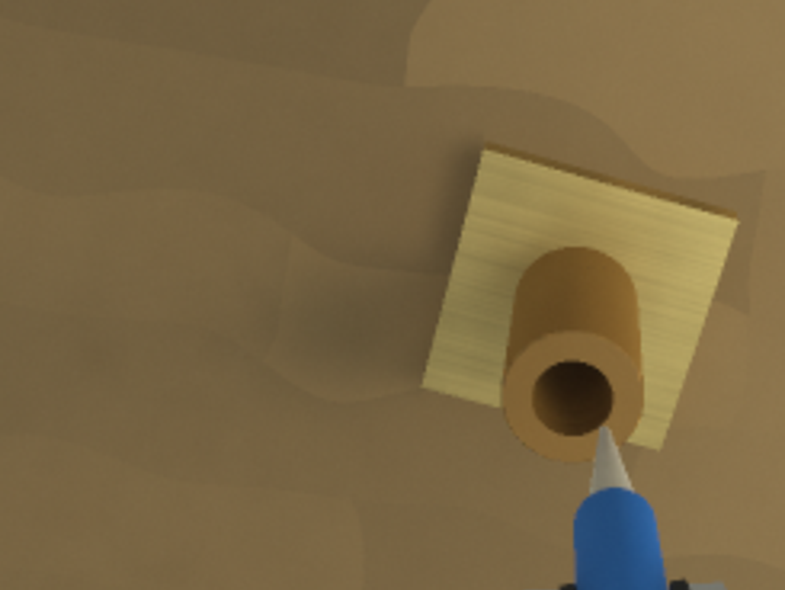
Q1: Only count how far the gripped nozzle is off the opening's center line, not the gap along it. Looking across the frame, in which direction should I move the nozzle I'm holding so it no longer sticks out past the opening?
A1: To the left.

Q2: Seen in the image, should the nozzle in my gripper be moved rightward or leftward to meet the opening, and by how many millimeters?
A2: Leftward, 5.6 mm

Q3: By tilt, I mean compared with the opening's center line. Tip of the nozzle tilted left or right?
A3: Left

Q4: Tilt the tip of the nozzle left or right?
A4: Right

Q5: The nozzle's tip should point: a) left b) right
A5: b

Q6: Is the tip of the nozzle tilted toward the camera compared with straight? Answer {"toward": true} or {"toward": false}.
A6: {"toward": false}

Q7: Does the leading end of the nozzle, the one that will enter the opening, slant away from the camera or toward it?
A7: away

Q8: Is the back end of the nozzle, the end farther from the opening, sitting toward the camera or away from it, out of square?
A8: Toward the camera

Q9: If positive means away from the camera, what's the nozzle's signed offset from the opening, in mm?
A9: -1.2 mm

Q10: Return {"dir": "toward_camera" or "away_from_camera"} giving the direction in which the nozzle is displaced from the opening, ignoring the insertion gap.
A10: {"dir": "toward_camera"}
